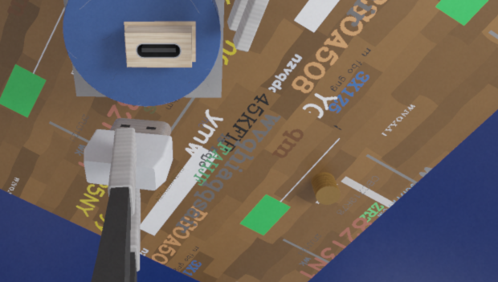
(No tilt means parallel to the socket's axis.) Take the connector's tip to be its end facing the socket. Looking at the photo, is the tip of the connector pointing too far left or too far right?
It's pointing too far right.
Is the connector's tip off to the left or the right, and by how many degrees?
The right, 8°
